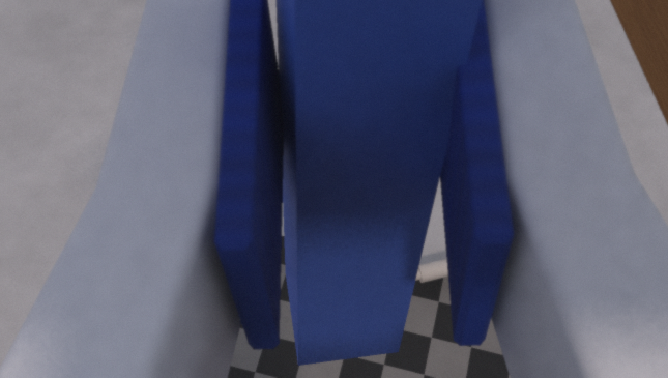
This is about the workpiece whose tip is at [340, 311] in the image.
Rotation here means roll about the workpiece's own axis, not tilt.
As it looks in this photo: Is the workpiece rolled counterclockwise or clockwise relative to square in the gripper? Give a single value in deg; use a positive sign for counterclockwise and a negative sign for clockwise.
8

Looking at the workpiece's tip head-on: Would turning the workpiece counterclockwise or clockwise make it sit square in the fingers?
counterclockwise

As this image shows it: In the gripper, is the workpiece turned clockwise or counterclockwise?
counterclockwise

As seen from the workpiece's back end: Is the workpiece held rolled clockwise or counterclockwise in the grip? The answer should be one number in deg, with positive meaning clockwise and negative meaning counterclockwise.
-8
